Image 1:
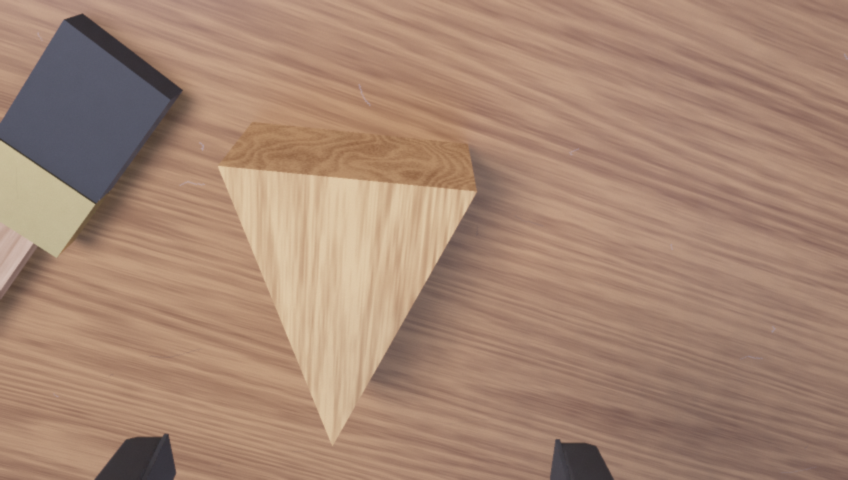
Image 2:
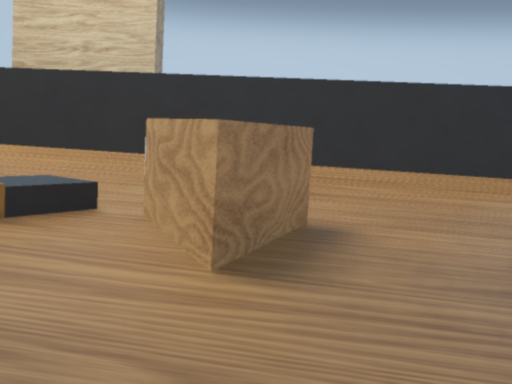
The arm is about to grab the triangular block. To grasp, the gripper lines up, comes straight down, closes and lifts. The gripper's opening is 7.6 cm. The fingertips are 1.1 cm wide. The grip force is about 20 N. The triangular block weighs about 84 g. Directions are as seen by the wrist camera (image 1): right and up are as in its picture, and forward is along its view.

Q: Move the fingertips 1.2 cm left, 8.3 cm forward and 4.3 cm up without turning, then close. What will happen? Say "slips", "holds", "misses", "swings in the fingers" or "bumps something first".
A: holds

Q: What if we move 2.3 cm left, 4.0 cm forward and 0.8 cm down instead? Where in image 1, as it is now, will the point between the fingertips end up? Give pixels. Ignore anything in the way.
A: (287, 437)

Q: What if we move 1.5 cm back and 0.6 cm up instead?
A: (355, 448)

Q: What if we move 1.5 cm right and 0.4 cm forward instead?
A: (437, 448)
